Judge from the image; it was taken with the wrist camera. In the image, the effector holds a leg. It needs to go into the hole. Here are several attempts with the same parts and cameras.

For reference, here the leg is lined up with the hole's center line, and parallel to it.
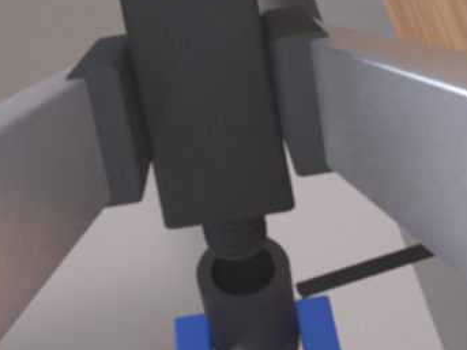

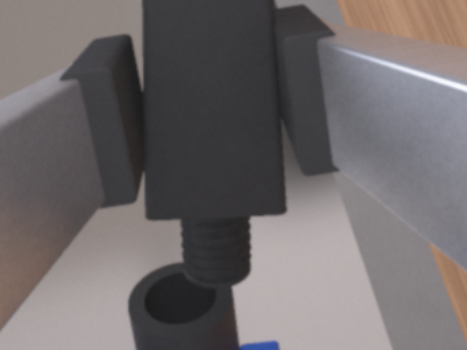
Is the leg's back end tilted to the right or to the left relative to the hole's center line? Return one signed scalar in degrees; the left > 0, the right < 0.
-4.9
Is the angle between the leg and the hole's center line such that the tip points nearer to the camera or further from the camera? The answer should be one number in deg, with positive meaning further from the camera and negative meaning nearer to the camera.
-7.2
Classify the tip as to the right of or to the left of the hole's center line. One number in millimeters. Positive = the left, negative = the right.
-9

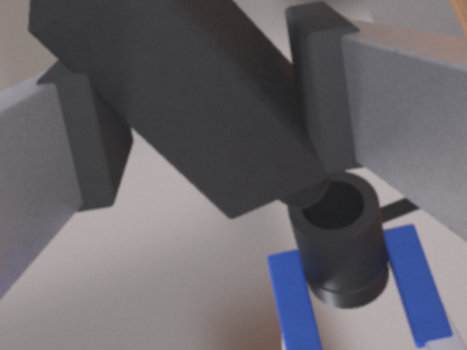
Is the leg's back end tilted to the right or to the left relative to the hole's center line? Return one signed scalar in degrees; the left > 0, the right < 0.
16.9
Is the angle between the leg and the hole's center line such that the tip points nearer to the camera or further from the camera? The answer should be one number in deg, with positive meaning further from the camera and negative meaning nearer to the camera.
13.3
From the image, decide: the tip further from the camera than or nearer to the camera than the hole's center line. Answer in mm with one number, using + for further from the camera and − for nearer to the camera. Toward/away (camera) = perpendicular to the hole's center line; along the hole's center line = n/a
0
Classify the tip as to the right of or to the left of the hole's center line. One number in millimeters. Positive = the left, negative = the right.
6

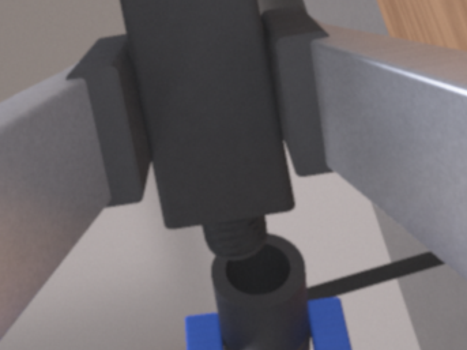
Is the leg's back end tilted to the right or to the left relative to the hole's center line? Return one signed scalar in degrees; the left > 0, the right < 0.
2.0
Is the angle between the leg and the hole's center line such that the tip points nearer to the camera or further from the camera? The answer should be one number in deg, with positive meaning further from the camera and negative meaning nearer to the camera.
0.8
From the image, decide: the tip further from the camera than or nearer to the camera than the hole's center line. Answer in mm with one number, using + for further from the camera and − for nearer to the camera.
0
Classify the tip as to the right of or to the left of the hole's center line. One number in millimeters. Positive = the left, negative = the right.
4

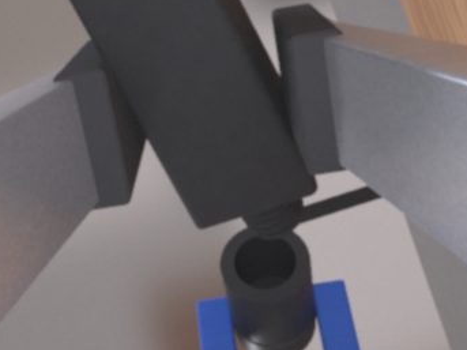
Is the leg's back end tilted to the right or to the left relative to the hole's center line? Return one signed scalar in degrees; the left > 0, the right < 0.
13.2
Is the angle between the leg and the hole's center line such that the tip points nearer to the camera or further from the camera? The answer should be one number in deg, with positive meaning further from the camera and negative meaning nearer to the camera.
0.6
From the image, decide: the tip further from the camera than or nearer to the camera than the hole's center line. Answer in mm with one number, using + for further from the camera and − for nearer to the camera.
1
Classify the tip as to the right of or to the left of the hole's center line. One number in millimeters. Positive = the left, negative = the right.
-4

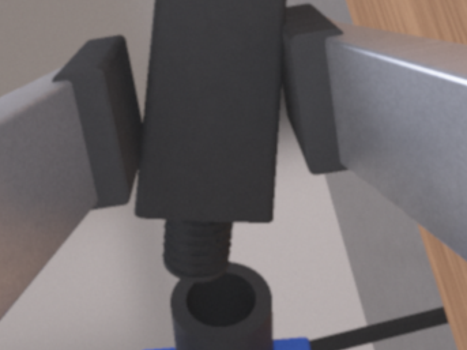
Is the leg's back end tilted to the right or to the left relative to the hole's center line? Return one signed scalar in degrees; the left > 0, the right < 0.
-8.3
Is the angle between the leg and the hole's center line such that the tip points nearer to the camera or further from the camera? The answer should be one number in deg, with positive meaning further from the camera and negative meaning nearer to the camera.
-7.3
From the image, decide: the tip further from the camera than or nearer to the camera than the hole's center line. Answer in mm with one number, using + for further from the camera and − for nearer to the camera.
1
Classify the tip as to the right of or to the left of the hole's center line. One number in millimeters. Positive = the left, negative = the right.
5

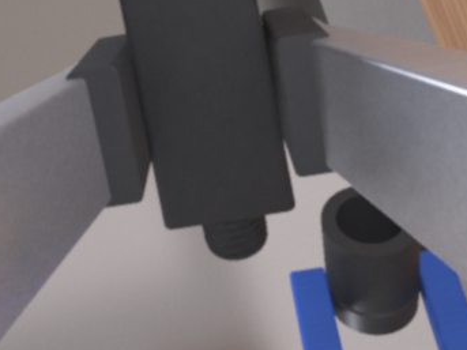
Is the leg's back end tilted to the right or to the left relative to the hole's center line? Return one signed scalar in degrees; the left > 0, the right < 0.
0.1
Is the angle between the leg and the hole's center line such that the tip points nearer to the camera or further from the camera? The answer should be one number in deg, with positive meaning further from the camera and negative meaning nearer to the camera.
-0.2
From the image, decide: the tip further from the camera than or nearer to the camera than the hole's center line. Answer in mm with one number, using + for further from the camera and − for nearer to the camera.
-6
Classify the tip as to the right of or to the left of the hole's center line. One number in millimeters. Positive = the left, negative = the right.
33

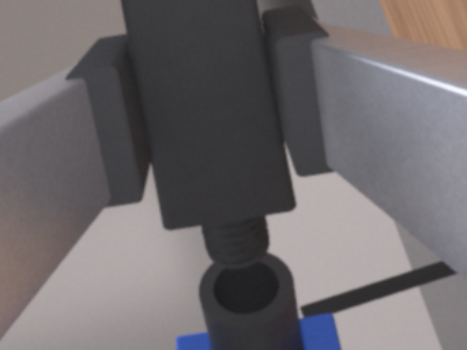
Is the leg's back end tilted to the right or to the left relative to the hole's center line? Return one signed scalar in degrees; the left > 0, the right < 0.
0.0
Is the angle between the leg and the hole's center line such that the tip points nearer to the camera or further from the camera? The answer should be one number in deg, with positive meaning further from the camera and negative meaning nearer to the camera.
-3.0
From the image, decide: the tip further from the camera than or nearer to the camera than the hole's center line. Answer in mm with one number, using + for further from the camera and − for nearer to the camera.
0
